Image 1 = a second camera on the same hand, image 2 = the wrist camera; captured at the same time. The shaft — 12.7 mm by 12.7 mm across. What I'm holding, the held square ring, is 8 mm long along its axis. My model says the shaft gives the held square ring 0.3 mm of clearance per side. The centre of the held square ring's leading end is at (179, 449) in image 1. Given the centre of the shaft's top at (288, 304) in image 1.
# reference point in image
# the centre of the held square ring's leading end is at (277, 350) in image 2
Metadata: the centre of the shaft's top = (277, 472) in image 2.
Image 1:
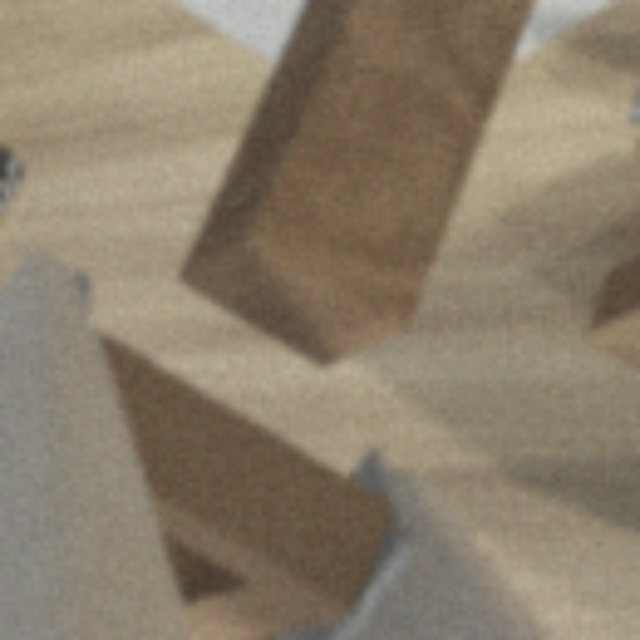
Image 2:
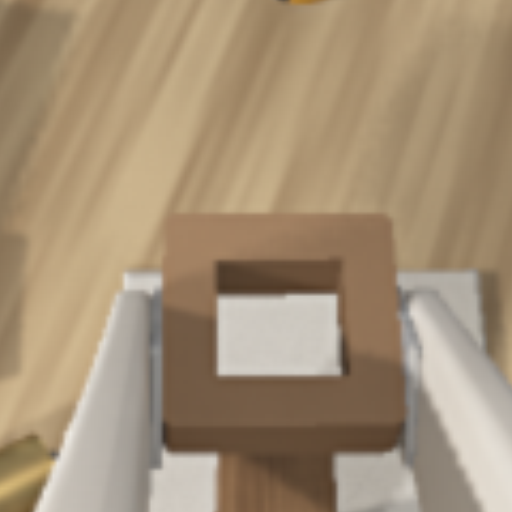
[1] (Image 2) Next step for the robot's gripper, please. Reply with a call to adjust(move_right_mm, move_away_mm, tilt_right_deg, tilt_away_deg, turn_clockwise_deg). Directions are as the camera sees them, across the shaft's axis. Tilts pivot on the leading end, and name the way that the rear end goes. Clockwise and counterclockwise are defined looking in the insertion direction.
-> adjust(1.8, -10.3, 0, 0, 0)
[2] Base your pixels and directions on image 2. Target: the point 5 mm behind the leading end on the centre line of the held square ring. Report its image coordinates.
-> (280, 329)
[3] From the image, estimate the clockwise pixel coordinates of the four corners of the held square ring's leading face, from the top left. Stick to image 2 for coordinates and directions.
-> (164, 251), (383, 250), (397, 454), (162, 456)
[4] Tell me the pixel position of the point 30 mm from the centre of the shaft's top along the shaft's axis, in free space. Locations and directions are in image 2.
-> (294, 356)
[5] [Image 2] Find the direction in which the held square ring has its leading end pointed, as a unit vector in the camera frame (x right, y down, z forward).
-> [0.00, 0.58, 0.82]
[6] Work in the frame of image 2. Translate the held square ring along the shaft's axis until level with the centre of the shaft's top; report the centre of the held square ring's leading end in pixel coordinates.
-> (273, 386)
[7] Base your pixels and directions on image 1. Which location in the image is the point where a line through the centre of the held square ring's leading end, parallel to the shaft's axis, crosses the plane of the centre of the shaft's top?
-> (228, 339)
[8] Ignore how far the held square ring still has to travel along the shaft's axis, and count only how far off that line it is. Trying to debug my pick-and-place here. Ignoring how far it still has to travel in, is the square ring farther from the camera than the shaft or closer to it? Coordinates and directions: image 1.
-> Farther
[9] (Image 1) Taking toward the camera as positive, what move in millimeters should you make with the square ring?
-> 10.0 mm
